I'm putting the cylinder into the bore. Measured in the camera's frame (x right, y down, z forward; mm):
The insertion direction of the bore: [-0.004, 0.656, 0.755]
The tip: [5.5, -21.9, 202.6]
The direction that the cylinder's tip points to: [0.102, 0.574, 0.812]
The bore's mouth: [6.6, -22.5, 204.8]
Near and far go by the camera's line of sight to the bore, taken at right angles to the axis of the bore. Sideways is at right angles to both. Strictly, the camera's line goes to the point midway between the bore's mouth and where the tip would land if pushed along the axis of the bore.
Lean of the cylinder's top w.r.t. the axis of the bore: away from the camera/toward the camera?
toward

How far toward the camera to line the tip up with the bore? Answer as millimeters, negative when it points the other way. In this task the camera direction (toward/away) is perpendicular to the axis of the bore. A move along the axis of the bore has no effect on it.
-2

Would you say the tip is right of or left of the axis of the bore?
left

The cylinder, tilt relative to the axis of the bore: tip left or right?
right
